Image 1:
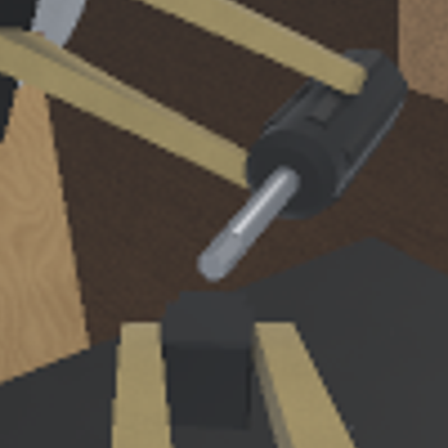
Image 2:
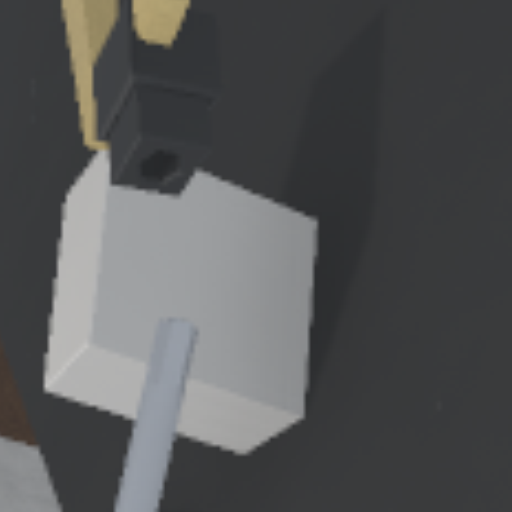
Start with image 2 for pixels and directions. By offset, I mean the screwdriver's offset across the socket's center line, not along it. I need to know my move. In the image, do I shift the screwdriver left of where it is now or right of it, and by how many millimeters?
Left of it, 1 mm
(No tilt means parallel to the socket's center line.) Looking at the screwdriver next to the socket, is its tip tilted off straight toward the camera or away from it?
Its tip is tilted off toward the camera.
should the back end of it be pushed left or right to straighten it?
right
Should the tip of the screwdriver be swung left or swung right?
It should be swung left.
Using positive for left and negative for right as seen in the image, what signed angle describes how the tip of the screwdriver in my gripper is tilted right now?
-16.9°
